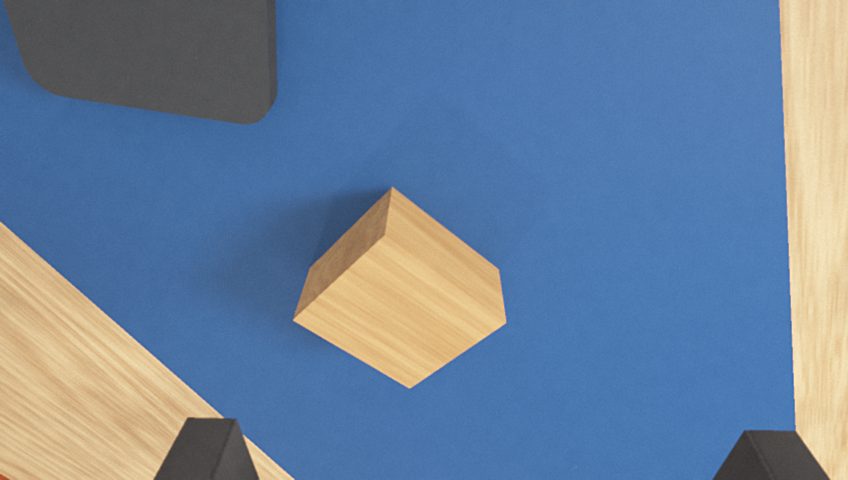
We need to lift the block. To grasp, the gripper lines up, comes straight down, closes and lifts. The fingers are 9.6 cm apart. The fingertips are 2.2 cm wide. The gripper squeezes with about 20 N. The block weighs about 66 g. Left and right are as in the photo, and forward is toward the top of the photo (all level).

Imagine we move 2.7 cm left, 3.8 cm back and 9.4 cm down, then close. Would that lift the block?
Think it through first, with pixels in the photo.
Open fingertips: [275, 283] and [514, 286]
Their height above the table: 1.9 cm
Way in: clear.
The fingers overlap it by 1.3 cm from their tips.
Width at the pads: 8.2 cm
Once gripped, the pads press on it head-on.
Weight: about 66 g
Center of mass: [401, 293], 0.6 cm horizontally from the middle of where it's gripped
The pads can hold that.
Answer: Yes.
